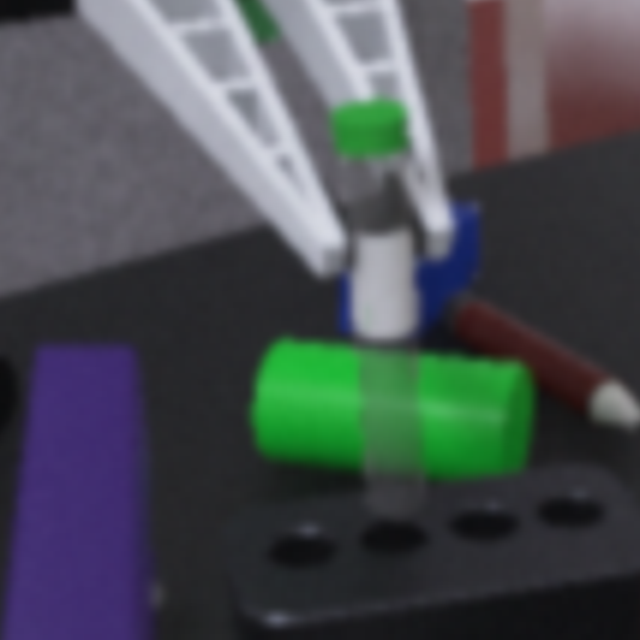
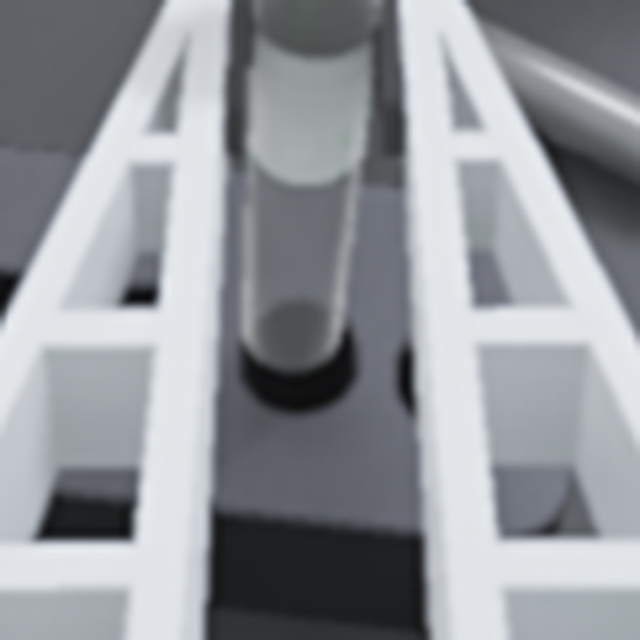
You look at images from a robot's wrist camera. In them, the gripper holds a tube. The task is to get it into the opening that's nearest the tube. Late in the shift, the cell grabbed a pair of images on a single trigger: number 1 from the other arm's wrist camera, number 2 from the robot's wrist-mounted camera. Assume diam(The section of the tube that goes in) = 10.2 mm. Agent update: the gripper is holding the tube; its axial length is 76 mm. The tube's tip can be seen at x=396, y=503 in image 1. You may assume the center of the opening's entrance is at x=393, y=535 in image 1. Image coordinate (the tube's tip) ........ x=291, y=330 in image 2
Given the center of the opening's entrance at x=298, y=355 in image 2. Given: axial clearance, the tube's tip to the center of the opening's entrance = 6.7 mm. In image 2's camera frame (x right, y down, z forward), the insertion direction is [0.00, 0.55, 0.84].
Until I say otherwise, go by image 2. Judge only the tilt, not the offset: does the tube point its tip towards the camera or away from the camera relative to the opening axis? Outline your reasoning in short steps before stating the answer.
If it were straight, the tube would be seen about 24° from end-on
It's seen about 28° from end-on
Its back end leans 28 - 24 = 4° away from the camera, so its tip points towards the camera
Final answer: Towards
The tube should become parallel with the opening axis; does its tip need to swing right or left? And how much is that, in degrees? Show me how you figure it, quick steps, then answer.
Tip at x=291, y=330
50 mm back along its center line: x=312, y=53
If it were straight, that would be at x=283, y=88
The difference has a component of 30.3 px right
At about 11.85 px/mm, that's 30.3 / 11.85 = 2.6 mm
Its back end leans asin(2.6 / 50) = 3° that way, so its tip points left
Final answer: 3 degrees right
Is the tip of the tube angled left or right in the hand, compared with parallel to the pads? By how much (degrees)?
3 degrees left
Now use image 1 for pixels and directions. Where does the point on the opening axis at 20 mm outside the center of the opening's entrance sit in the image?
x=390, y=439
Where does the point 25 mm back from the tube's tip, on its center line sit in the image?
x=389, y=385
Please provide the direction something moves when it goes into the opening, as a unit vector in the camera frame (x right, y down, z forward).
[0.07, 0.89, 0.45]
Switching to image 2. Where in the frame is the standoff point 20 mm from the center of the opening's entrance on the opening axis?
x=297, y=277
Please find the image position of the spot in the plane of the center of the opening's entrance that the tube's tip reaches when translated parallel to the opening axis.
x=291, y=355
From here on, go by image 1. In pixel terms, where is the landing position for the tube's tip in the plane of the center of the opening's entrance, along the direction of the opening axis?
x=397, y=534
